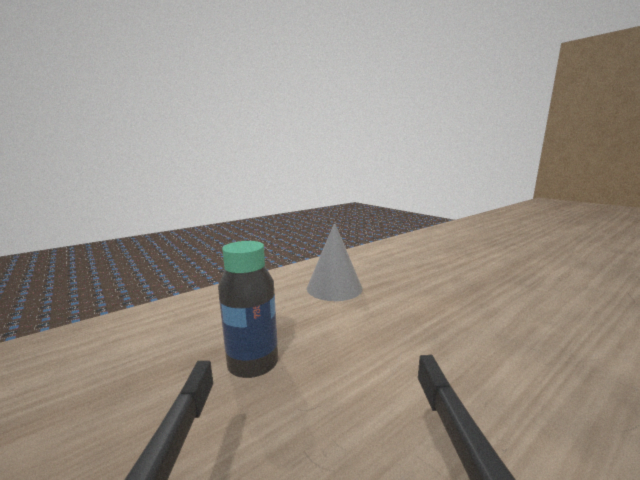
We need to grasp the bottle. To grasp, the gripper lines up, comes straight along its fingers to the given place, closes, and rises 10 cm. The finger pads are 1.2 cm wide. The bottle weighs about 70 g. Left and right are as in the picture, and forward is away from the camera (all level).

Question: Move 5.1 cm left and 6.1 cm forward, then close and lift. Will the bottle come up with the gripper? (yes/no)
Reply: no

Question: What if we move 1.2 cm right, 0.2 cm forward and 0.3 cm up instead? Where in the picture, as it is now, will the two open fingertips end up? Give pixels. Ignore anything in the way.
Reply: (237, 363) and (440, 358)

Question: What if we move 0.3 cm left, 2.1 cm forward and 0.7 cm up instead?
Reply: (218, 335) and (402, 331)

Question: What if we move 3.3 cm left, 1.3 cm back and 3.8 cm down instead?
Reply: (144, 455) and (354, 449)

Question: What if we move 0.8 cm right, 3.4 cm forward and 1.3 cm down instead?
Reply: (245, 350) and (412, 346)

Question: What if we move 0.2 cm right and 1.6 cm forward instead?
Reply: (225, 352) and (413, 347)

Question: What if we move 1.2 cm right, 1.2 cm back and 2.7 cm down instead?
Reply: (234, 434) and (444, 428)

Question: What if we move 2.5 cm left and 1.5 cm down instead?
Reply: (166, 396) and (367, 391)
